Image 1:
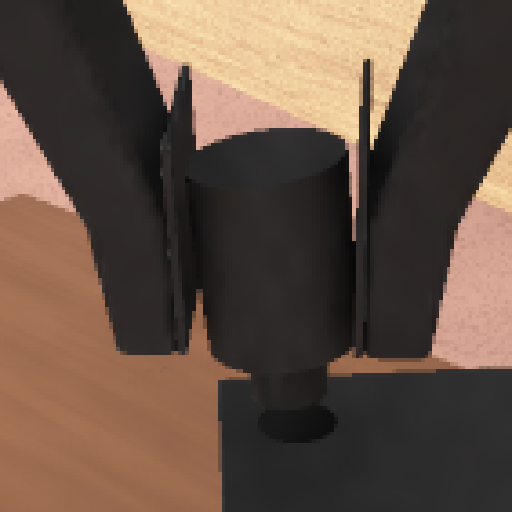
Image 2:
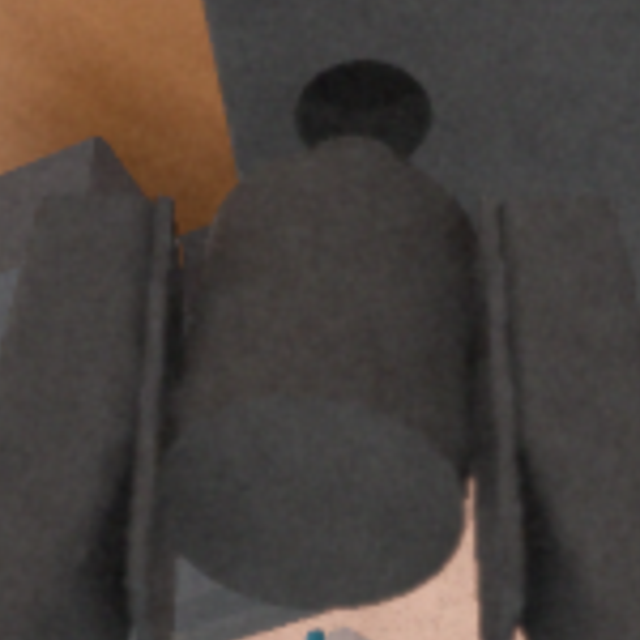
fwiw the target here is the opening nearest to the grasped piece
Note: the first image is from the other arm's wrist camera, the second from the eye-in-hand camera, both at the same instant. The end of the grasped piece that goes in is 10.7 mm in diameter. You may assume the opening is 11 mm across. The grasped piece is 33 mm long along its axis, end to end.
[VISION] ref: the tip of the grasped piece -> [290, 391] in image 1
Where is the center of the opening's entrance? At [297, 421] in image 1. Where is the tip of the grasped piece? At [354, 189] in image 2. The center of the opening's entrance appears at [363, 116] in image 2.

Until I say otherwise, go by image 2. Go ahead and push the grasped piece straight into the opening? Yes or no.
No. Tilt the grasped piece's back end 5.3° right, pivoting on its tip. Move the grasped piece 0.8 mm right and 2.3 mm toward the camera. Then guide it straight in.
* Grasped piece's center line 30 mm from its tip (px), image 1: [267, 182]
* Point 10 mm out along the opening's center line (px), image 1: [297, 358]
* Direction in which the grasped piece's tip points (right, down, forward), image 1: [0.17, 0.84, 0.51]
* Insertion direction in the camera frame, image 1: [0.08, 0.84, 0.54]
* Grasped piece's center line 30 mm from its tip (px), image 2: [315, 470]
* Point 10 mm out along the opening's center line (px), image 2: [364, 195]
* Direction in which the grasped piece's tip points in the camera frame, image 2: [0.07, -0.64, 0.76]
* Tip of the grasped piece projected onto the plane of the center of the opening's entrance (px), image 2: [353, 139]
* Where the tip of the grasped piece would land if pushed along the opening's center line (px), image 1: [290, 430]
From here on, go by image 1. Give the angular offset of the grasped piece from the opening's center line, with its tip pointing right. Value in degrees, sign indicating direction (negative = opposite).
5.2
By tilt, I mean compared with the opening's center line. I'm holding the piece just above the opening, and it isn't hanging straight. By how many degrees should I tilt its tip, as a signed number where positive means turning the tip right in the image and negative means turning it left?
-5.2°
